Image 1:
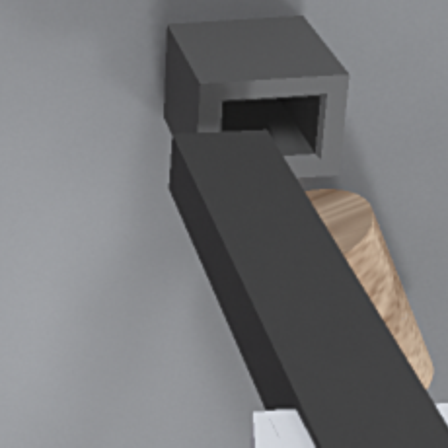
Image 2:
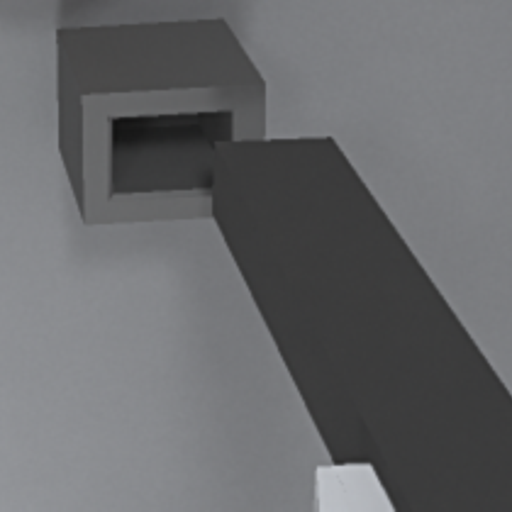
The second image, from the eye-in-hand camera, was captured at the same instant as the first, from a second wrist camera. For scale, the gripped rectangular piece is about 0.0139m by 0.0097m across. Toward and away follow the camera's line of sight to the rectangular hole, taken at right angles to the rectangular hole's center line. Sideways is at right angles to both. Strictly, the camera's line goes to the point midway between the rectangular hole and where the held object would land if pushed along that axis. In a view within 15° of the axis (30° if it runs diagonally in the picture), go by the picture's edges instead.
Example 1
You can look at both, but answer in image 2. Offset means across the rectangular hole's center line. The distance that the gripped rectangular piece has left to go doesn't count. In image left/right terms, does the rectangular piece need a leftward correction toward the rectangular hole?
Yes
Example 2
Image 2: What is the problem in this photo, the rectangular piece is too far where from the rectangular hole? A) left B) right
B
